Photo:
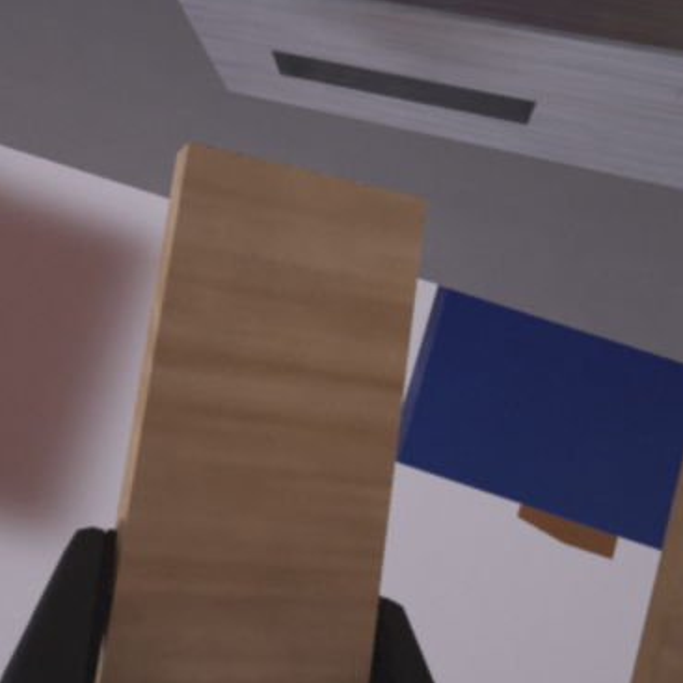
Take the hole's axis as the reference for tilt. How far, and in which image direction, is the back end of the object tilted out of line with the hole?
9° to the right

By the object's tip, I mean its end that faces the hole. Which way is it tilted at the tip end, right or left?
left

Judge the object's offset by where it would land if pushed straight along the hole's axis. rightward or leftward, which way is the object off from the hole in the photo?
leftward

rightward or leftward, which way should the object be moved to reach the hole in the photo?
rightward

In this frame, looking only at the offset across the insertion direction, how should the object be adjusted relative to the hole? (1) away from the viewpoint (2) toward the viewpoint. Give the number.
2

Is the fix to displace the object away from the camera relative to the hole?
No
